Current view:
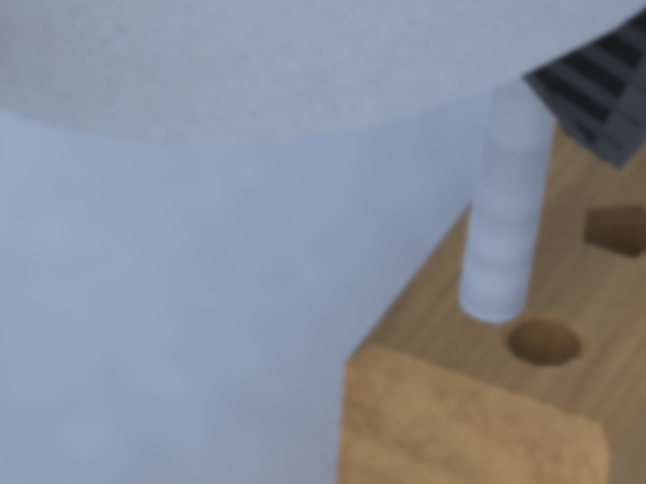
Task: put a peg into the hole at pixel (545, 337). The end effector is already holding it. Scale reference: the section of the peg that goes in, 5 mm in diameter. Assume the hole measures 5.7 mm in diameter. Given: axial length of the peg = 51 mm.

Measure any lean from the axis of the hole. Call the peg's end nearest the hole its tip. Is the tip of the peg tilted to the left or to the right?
The tip is tilted to the left.
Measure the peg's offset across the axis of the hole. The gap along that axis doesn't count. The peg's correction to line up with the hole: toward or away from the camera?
Away
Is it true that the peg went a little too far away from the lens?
No
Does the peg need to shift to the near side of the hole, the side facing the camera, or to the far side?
far
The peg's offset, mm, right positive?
-4.3 mm
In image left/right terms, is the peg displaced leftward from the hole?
Yes
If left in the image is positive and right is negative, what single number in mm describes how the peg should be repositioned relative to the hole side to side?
-4.3 mm
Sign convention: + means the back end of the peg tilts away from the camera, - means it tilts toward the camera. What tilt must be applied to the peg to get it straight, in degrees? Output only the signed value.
+5
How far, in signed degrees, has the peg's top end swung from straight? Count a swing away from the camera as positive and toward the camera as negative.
-5°
